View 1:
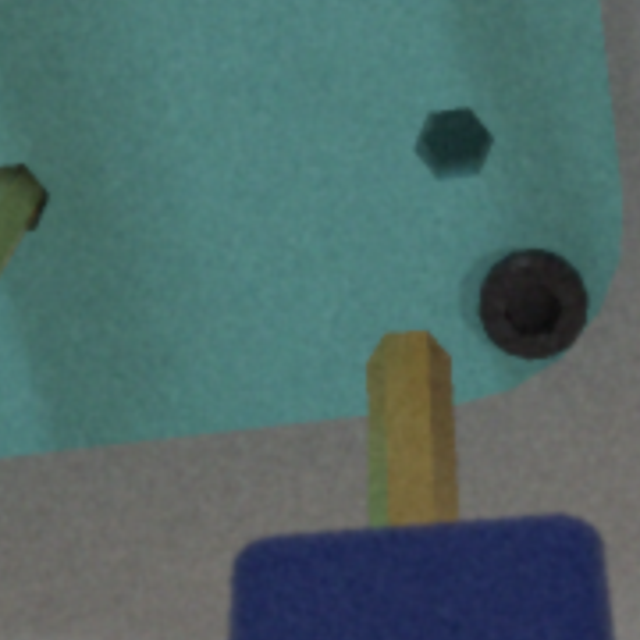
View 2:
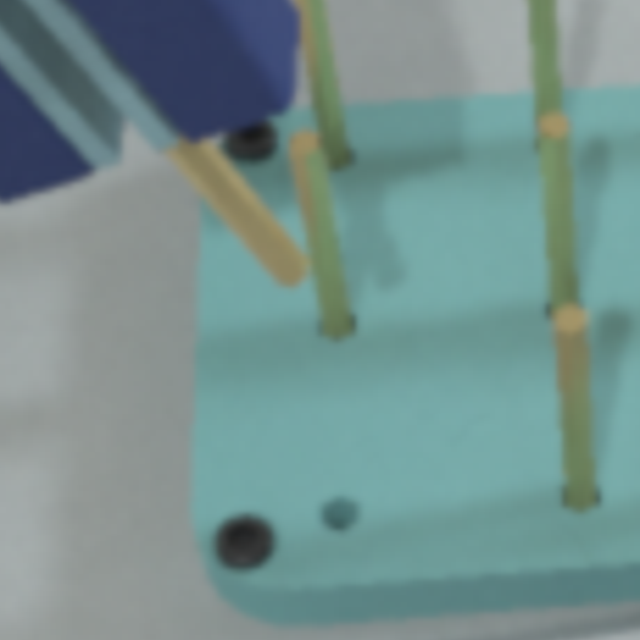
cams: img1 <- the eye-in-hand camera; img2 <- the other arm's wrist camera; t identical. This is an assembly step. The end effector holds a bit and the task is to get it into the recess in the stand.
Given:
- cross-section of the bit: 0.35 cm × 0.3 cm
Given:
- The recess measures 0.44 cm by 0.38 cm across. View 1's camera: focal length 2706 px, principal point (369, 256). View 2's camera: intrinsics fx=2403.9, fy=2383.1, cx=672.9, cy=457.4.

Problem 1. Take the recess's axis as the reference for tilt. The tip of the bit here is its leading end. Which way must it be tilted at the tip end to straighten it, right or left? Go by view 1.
right
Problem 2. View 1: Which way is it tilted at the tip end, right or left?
left
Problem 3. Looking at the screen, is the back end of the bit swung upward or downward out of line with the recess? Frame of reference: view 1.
downward
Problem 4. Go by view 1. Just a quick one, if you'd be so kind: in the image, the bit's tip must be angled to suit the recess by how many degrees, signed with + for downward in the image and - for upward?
+21°
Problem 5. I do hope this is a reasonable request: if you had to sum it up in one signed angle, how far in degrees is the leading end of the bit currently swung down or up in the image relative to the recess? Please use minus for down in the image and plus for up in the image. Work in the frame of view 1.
+21°
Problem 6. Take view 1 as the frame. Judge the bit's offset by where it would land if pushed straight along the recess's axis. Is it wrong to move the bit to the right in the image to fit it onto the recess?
No
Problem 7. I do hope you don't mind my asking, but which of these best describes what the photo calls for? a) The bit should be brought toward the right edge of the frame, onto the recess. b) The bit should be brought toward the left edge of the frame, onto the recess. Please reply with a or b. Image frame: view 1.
a
